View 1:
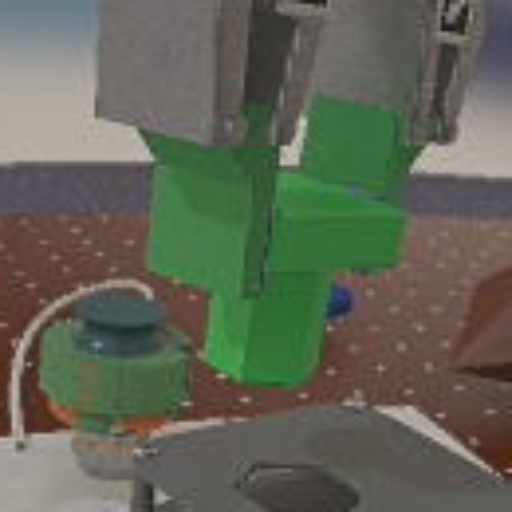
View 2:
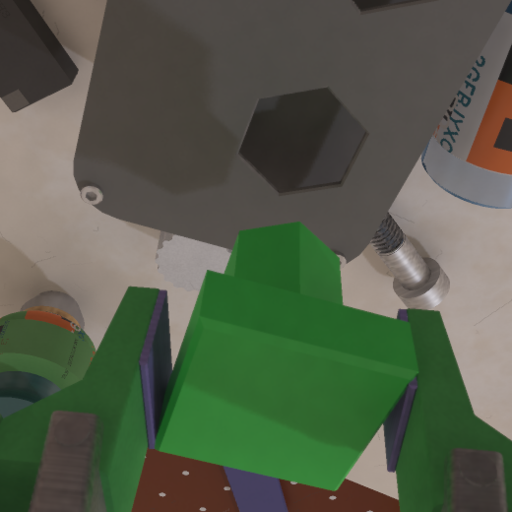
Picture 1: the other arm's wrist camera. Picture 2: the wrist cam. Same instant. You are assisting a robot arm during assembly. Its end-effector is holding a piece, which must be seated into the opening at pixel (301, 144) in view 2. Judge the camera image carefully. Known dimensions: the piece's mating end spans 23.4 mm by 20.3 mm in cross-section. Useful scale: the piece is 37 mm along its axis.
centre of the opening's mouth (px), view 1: (300, 488)
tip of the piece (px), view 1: (259, 369)
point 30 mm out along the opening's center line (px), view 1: (320, 348)
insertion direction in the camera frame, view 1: [-0.13, 0.87, 0.48]
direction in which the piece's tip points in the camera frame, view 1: [-0.16, 0.87, 0.46]
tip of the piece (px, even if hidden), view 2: (280, 262)
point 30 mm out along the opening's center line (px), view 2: (309, 234)
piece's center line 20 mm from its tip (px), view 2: (278, 336)
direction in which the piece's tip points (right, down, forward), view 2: [0.07, -0.59, 0.80]
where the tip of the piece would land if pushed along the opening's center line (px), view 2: (278, 203)
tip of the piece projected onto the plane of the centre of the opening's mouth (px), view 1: (248, 457)

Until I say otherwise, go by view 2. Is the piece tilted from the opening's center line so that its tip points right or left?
right

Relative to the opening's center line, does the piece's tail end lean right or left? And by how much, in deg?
2° left

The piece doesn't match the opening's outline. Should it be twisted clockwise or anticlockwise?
clockwise

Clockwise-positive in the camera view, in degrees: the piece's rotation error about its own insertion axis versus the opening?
-2°

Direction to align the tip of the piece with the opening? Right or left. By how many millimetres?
5.6 mm right

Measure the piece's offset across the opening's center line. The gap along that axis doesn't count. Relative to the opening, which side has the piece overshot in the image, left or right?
Left

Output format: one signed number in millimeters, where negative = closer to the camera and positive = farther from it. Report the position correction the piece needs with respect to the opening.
-15.0

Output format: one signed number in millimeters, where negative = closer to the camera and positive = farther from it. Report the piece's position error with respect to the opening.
15.0

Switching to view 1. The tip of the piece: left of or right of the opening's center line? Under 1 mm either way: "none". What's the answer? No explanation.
left

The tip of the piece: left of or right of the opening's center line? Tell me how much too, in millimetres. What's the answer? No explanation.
11.4 mm left
